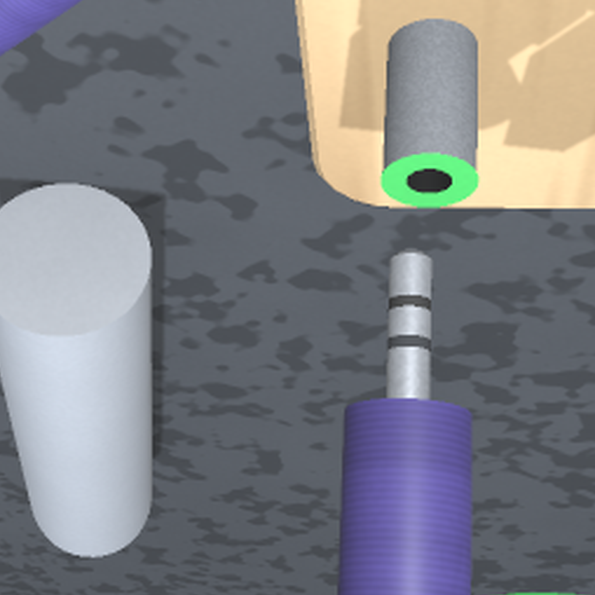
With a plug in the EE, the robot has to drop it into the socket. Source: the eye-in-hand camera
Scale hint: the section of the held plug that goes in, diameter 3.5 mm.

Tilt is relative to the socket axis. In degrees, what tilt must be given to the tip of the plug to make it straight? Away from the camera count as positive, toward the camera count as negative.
+10°

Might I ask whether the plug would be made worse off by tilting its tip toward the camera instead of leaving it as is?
Yes

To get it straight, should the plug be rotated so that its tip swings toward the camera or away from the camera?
Away from the camera

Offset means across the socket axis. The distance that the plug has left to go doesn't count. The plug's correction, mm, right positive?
1.4 mm

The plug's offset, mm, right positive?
-1.4 mm

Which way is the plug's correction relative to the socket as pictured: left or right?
Right

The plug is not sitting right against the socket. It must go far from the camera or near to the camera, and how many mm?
Far from the camera, by 1.4 mm.

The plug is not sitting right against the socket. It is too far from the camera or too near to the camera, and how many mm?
Too near to the camera, by 1.4 mm.

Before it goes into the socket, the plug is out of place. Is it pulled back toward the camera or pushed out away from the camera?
Pulled back
